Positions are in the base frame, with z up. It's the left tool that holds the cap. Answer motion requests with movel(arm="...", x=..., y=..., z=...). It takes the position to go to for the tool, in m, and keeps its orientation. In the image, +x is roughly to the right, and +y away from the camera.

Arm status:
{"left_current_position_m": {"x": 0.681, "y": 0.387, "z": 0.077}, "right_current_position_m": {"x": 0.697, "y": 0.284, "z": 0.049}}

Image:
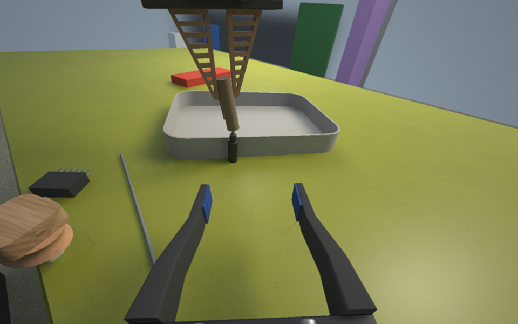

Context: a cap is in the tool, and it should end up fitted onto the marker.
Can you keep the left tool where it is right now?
movel(arm="left", x=0.681, y=0.387, z=0.077)
